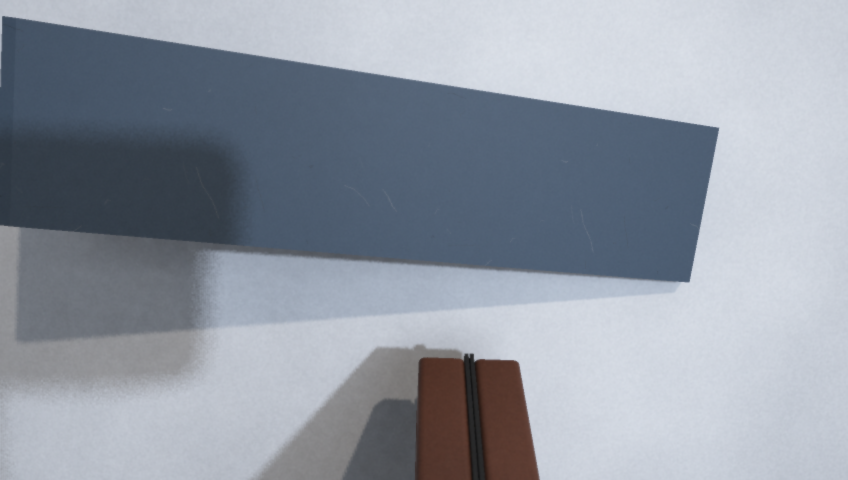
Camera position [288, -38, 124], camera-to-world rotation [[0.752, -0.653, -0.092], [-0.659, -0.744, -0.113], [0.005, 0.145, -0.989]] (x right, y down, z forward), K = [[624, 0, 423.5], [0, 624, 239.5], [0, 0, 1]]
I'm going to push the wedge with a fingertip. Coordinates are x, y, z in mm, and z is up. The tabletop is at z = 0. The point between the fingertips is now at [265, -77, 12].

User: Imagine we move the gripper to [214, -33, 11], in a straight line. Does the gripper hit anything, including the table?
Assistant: No

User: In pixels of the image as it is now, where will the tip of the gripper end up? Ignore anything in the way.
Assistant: [109, 389]
